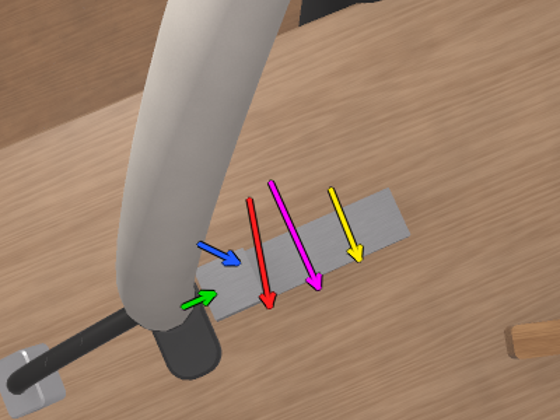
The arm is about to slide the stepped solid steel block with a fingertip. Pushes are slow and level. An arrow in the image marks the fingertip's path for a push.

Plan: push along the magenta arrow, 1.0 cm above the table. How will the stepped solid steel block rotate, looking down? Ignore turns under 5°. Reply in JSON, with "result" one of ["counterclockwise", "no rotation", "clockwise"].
{"result": "clockwise"}

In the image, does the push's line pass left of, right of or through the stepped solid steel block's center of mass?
Right of it

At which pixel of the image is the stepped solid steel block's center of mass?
(277, 265)

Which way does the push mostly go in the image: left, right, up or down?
down
